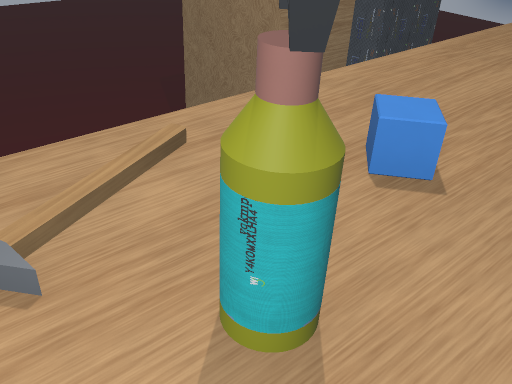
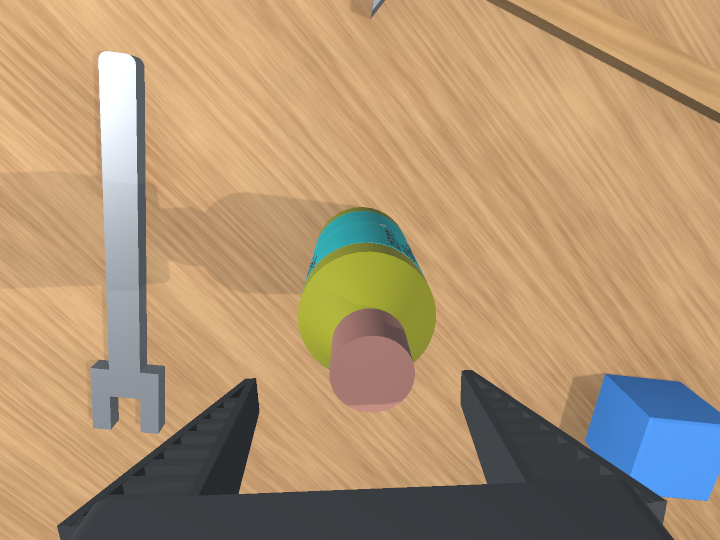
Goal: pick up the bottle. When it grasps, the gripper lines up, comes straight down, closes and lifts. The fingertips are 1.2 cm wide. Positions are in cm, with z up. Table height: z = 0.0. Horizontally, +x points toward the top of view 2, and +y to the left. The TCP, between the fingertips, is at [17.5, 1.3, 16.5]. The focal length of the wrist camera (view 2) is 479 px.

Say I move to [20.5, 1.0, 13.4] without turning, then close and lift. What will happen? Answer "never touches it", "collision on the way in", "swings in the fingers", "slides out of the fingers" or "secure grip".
never touches it

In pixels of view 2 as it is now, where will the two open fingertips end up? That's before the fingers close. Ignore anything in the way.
[275, 275] and [452, 269]

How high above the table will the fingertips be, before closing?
13.4 cm
